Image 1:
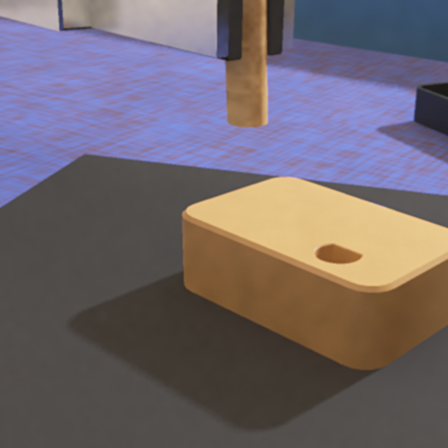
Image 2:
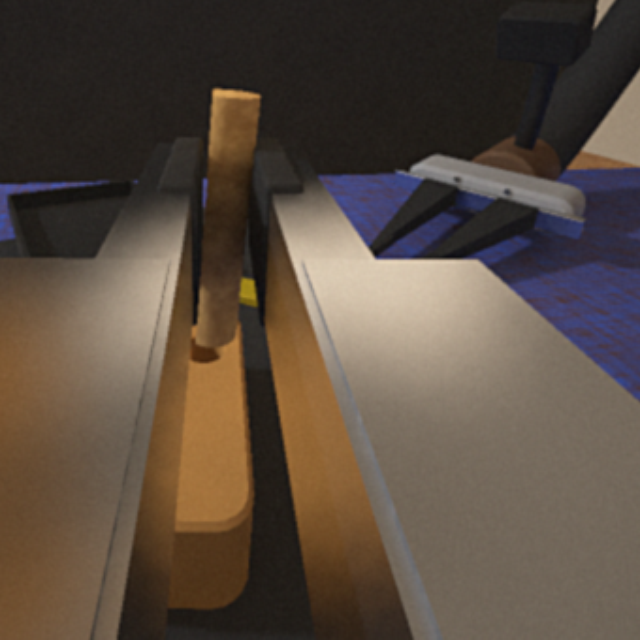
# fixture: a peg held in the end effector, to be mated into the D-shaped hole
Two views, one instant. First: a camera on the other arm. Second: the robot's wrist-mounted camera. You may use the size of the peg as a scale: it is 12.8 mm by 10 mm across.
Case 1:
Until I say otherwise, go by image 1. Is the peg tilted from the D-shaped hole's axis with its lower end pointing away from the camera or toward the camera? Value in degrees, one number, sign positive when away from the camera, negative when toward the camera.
1.8
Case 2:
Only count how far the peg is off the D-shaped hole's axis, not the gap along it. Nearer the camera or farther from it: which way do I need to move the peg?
Nearer the camera.
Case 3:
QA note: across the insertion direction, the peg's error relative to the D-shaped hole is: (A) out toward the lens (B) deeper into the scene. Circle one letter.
B
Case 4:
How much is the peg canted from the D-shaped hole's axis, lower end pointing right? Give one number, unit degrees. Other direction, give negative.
1.5
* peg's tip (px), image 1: (247, 121)
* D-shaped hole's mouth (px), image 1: (338, 253)
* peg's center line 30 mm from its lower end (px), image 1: (245, 24)
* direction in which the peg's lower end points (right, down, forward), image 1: [-0.03, 0.89, 0.46]
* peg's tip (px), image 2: (210, 331)
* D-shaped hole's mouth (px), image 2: (203, 348)
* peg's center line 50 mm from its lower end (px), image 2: (226, 135)
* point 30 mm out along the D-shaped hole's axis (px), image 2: (205, 272)
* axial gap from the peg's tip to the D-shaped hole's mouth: 34 mm
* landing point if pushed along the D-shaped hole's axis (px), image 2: (207, 436)
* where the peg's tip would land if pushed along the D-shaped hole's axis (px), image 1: (246, 221)
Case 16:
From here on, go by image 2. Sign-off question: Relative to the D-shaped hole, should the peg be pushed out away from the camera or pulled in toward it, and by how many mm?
Out away from the camera, 37 mm
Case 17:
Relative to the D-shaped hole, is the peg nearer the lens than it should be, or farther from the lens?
Nearer
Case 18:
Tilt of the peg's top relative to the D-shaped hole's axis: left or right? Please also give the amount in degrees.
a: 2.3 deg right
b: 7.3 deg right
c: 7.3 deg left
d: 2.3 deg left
a
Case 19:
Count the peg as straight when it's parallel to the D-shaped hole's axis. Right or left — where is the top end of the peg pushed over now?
It is pushed over to the right.
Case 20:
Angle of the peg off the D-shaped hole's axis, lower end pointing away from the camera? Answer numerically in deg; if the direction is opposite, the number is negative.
-0.1
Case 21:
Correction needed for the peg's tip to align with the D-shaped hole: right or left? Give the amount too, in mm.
left, 2 mm
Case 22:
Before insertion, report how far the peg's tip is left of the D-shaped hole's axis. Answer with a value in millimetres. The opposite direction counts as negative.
-2
